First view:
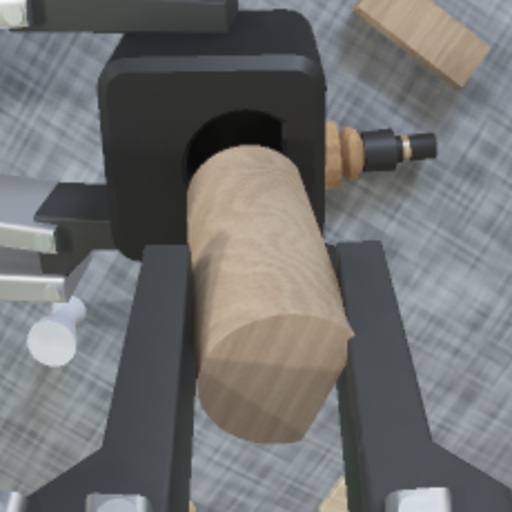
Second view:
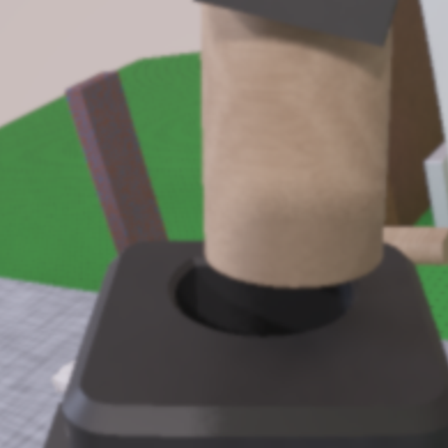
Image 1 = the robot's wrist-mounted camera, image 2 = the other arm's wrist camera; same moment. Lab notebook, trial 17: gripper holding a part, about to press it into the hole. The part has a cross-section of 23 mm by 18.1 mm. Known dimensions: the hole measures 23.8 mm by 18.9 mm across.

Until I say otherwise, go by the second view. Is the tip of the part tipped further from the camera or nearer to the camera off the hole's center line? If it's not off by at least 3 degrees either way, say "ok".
nearer

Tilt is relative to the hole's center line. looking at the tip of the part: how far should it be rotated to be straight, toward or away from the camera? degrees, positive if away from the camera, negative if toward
+6°

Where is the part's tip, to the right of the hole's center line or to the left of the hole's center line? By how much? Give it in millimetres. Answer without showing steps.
3.9 mm right

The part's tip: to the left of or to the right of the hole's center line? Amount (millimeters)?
3.9 mm right

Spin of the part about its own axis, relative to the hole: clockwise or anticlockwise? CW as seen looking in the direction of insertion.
clockwise

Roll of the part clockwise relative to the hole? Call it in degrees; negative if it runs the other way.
23
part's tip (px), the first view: x=247, y=200
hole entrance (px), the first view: x=247, y=171
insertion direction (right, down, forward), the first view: [-0.01, -0.32, 0.95]
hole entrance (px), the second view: x=263, y=284
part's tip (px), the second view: x=294, y=251
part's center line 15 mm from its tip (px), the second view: x=295, y=138
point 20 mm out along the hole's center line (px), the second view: x=264, y=141
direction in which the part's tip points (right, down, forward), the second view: [0.00, 0.95, 0.33]
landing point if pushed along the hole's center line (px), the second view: x=293, y=284
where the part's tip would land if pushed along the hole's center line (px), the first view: x=247, y=189
